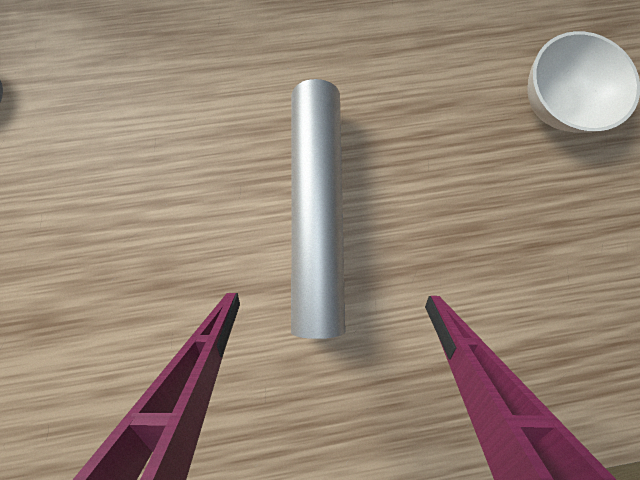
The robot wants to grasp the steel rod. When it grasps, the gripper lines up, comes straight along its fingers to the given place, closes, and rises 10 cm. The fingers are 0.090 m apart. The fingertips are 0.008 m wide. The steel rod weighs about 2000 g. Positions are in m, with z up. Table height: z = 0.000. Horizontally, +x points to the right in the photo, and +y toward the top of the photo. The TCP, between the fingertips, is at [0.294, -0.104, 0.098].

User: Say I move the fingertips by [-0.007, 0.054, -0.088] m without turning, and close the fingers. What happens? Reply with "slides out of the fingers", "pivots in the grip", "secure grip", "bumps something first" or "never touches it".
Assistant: pivots in the grip

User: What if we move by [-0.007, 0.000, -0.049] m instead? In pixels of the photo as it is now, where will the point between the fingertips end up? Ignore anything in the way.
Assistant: [317, 291]

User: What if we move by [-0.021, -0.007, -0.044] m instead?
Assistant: [296, 303]
